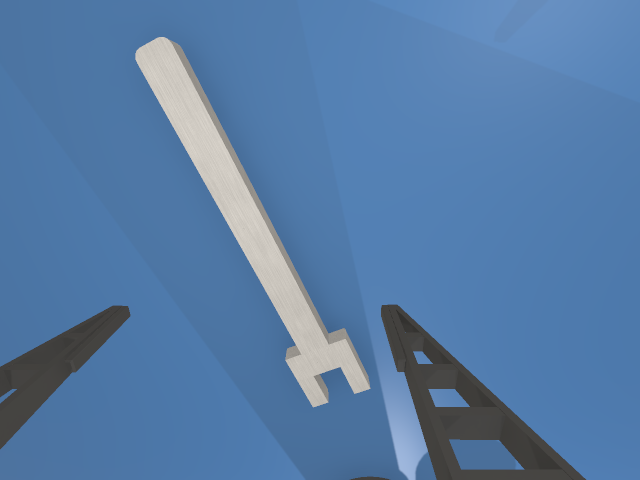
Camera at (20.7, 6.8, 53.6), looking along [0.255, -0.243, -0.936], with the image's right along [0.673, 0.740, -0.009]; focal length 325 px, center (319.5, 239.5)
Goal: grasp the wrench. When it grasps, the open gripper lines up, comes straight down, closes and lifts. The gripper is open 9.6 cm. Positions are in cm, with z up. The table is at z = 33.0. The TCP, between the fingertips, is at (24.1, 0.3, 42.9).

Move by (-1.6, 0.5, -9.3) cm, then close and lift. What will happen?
It swings in the fingers, since they grip too far from its center of mass.
